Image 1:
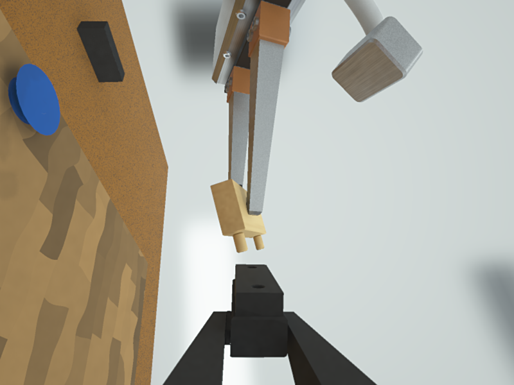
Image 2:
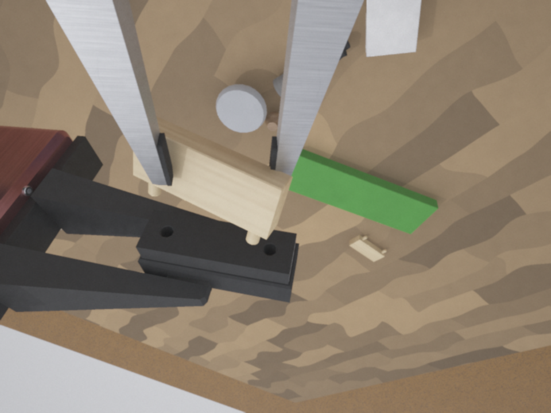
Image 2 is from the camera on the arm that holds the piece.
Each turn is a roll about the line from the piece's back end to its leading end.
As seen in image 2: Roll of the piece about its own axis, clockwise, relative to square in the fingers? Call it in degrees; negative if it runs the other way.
27
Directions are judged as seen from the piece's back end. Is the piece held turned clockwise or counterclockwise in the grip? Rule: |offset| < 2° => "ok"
Clockwise
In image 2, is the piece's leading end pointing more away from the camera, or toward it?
Away
